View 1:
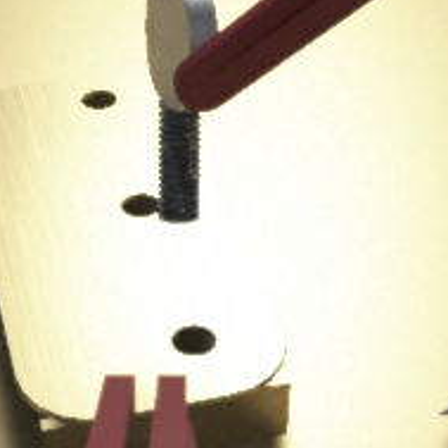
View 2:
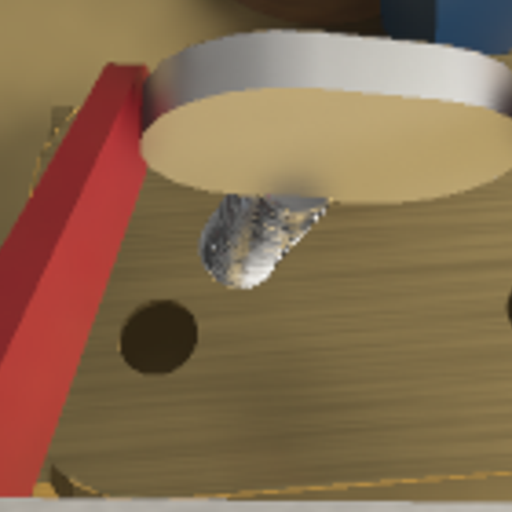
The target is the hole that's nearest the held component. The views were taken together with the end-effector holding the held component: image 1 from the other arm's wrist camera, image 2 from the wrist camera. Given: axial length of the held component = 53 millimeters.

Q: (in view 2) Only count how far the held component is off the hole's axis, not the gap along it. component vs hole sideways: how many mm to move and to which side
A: 12 mm, left
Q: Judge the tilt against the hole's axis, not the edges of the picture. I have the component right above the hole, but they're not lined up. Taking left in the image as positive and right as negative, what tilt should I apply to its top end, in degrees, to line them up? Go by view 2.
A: 17°
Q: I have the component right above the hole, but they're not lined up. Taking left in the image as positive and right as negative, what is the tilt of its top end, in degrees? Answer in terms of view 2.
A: -17°
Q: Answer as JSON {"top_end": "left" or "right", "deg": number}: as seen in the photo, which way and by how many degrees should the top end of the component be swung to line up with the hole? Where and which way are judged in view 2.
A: {"top_end": "left", "deg": 17}
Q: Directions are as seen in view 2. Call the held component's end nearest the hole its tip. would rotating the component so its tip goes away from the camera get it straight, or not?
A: no
